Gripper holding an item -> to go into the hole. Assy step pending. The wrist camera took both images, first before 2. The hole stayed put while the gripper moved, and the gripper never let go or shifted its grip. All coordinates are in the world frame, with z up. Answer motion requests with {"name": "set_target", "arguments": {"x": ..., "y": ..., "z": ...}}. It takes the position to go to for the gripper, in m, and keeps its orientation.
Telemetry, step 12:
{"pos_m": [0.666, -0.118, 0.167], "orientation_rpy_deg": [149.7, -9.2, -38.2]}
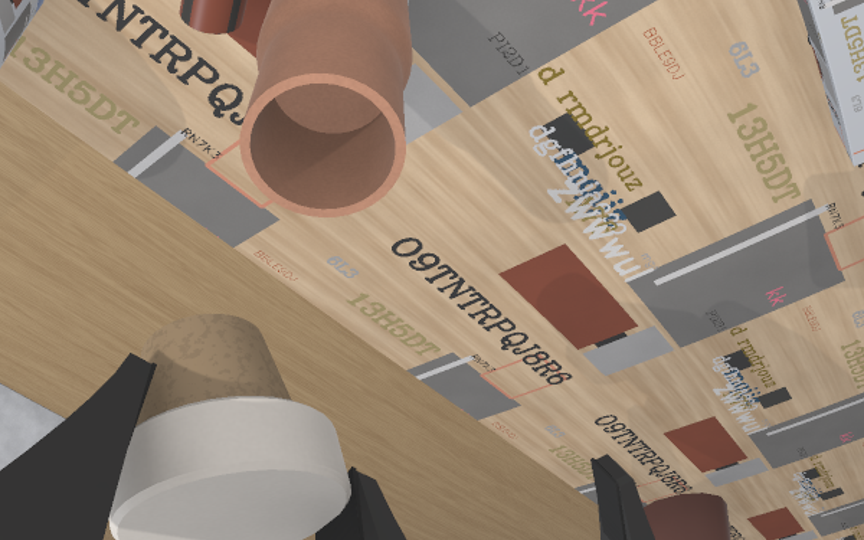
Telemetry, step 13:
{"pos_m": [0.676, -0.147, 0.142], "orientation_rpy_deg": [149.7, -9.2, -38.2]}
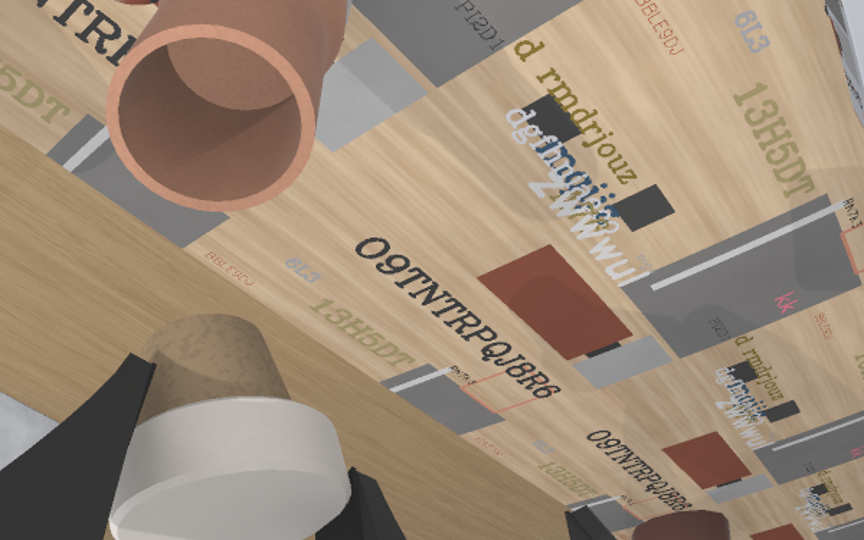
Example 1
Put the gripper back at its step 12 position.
{"name": "set_target", "arguments": {"x": 0.666, "y": -0.118, "z": 0.167}}
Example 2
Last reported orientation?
[149.7, -9.2, -38.2]
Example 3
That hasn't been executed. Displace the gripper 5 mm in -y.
{"name": "set_target", "arguments": {"x": 0.676, "y": -0.152, "z": 0.142}}
